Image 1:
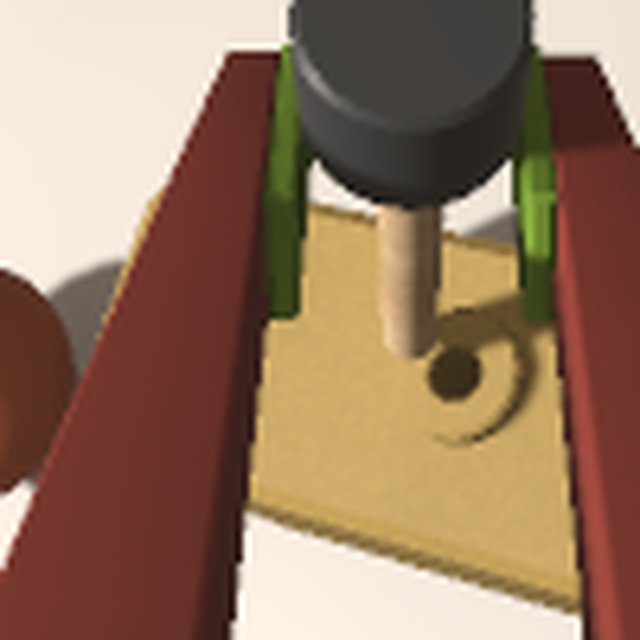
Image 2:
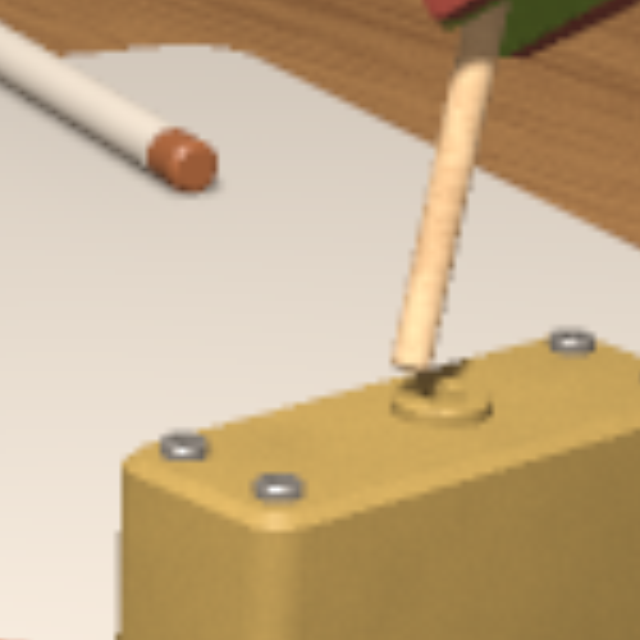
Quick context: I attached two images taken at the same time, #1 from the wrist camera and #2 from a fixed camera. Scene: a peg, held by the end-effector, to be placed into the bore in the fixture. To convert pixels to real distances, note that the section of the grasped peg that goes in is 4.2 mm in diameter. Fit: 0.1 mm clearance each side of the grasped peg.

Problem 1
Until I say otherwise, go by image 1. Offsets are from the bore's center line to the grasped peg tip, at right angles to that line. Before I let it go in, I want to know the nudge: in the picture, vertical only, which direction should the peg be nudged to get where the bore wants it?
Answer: Down

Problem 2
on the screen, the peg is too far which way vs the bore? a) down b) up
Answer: b
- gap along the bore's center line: 0.27 cm
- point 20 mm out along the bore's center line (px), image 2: (451, 205)
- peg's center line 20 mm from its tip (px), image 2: (450, 179)
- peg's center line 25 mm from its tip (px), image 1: (411, 222)
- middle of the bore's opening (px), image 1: (455, 372)
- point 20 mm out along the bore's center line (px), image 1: (344, 302)

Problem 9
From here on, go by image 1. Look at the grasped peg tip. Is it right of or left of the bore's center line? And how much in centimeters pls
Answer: left, 0.26 cm

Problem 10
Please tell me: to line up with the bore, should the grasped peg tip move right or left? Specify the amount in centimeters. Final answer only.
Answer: right, 0.26 cm

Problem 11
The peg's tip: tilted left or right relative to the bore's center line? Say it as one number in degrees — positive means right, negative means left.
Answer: -24

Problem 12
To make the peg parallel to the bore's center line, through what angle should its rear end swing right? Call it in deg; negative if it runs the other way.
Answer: -24
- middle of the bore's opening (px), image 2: (442, 393)
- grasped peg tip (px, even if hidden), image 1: (410, 335)

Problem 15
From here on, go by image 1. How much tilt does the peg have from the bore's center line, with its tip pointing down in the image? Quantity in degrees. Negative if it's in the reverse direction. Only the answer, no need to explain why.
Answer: 1
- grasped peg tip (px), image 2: (409, 370)
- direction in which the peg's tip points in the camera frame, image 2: [-0.21, 0.97, -0.15]
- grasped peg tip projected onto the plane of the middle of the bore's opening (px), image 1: (424, 344)
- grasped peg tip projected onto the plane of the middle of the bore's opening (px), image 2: (408, 395)
